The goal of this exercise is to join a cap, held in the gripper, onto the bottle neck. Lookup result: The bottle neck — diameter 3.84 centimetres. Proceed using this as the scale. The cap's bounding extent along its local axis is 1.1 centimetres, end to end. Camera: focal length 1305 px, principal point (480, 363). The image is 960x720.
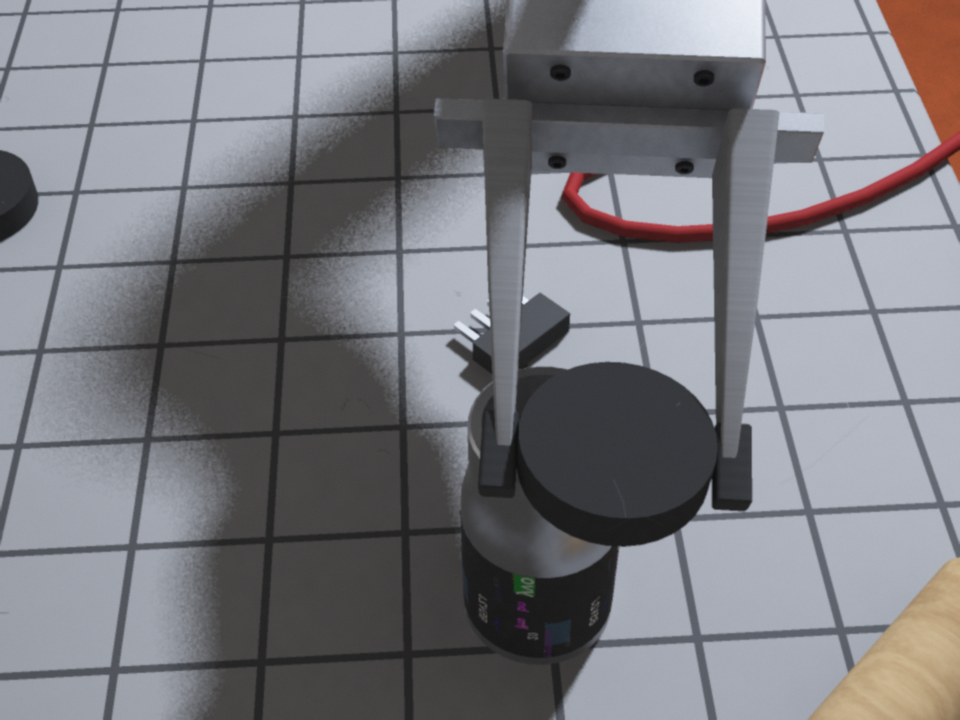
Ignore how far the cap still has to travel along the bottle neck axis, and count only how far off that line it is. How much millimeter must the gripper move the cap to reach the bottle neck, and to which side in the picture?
16.8 mm to the left
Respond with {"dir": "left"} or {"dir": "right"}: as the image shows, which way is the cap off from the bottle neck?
{"dir": "right"}
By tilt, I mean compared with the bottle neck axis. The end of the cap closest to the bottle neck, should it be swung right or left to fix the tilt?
It should be swung right.
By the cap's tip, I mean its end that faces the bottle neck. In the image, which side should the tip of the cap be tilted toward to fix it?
Right
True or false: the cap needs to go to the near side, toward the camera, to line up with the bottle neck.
False
